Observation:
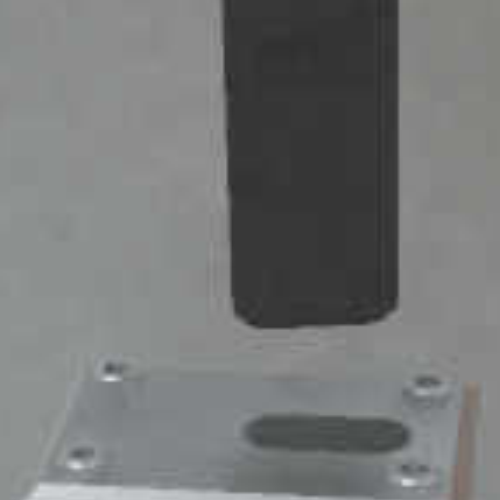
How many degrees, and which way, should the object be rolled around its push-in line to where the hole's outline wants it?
10.0° clockwise.
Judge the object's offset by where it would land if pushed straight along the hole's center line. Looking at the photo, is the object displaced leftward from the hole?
Yes
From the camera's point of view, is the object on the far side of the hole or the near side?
The far side
